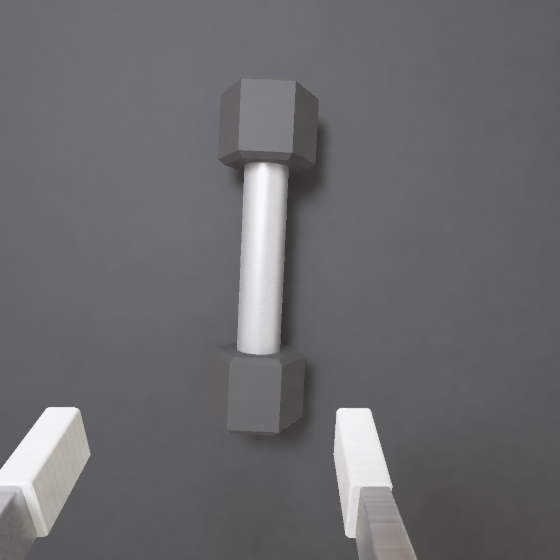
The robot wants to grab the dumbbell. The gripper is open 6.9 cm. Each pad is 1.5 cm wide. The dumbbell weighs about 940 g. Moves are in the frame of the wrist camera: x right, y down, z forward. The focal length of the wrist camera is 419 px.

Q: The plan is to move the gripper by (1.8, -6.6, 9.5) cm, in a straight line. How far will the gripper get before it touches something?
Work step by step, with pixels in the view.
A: Path of the gripper's tip: (210, 432) to (278, 232)
Height above the table: 14.0 cm to 4.1 cm
Nothing is in the way.
Answer: All the way

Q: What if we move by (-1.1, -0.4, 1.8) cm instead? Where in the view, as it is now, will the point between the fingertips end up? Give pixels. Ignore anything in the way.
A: (184, 399)

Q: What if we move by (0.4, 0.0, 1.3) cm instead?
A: (229, 416)
